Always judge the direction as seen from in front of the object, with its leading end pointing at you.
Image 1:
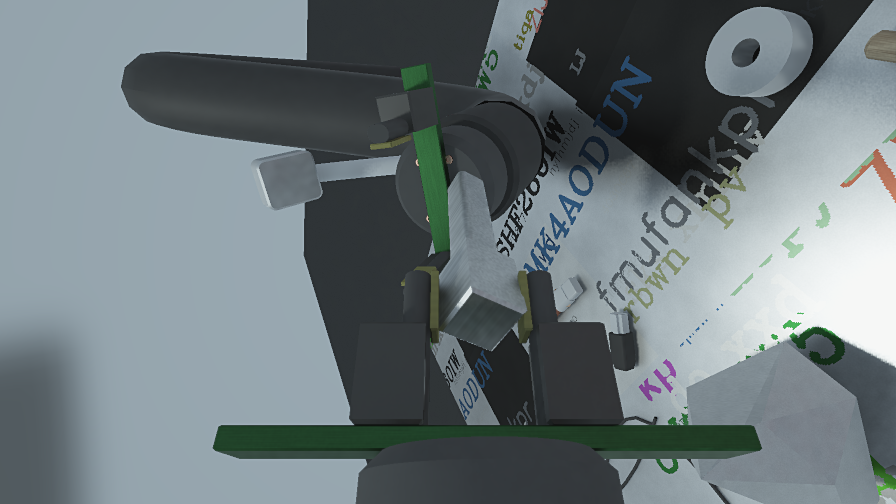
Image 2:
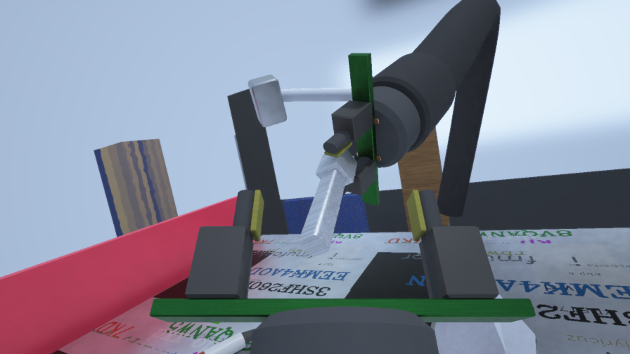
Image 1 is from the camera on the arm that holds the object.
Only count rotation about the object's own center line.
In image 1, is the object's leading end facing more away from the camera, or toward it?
Away
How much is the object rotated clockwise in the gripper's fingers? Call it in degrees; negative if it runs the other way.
-29
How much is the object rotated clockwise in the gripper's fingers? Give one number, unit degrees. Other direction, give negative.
-29
